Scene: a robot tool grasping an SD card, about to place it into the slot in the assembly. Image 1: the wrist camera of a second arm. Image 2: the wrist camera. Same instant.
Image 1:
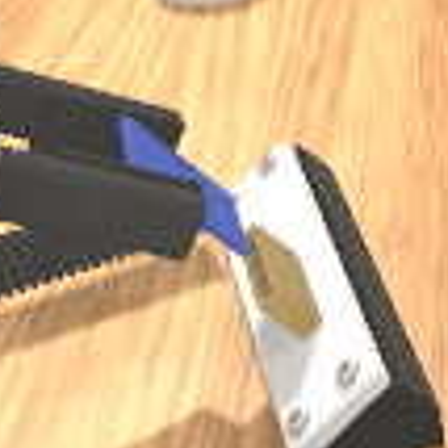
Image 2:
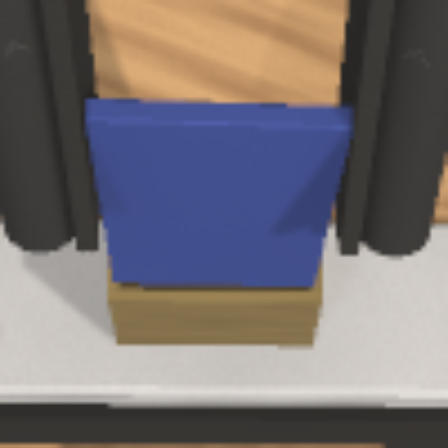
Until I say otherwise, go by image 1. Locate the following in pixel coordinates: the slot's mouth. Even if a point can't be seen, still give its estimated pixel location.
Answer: (256, 264)
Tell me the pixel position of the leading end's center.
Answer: (238, 226)
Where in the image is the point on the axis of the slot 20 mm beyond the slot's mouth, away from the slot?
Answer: (189, 216)
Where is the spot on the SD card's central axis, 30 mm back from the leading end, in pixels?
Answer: (133, 147)
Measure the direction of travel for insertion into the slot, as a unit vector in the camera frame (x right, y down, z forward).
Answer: [0.62, 0.59, 0.52]
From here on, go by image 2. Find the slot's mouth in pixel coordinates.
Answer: (215, 279)
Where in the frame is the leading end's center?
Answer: (214, 276)
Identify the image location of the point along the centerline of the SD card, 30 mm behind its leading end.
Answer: (219, 125)
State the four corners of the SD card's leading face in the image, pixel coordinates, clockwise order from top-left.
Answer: (113, 265), (313, 270), (313, 287), (113, 283)
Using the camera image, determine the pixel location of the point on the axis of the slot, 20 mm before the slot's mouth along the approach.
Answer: (214, 193)
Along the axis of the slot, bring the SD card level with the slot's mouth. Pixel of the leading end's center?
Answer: (214, 313)
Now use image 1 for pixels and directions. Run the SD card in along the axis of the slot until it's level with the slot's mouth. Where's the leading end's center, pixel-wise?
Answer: (271, 250)
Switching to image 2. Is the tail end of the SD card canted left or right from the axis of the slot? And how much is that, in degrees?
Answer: right, 1.3 deg
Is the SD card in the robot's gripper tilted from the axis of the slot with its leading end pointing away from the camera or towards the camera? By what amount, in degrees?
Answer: away, 0.7 deg
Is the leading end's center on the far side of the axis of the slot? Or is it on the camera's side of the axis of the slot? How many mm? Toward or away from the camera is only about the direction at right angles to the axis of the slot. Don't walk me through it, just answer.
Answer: camera's side, 4.5 mm
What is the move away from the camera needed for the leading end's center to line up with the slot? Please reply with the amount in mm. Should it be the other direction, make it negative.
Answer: 4.5
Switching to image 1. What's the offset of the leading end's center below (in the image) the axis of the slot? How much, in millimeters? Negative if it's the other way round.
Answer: -4.2
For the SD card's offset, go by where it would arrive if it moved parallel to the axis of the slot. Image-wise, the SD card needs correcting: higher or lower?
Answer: Lower
